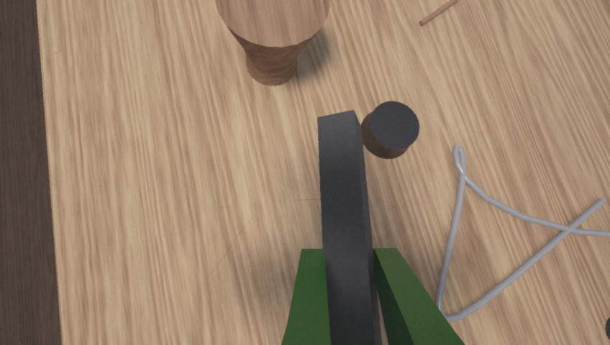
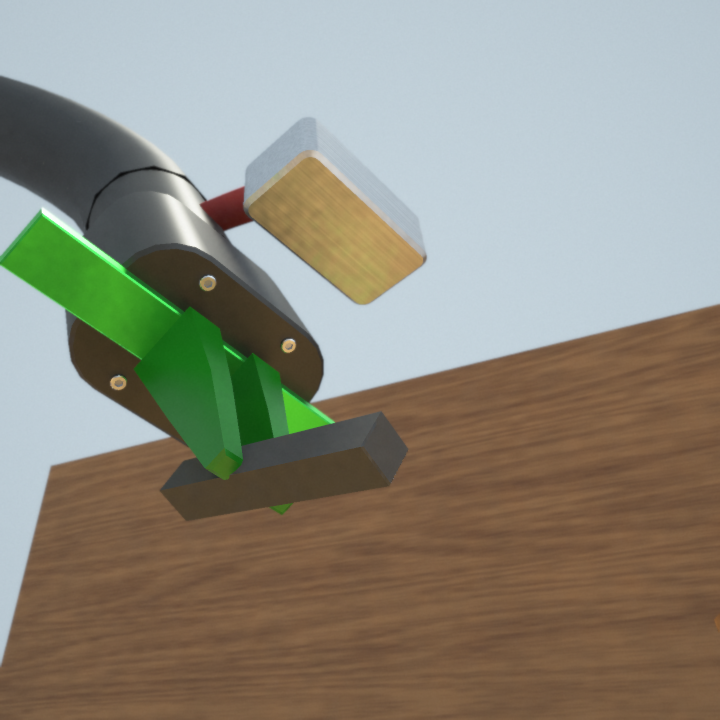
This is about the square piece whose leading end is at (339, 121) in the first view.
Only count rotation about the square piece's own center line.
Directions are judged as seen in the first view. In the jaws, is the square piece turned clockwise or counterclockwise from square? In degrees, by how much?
counterclockwise, 18°

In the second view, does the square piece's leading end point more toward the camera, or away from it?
toward

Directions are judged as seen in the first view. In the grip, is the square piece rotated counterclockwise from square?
yes

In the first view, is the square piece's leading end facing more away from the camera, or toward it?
away
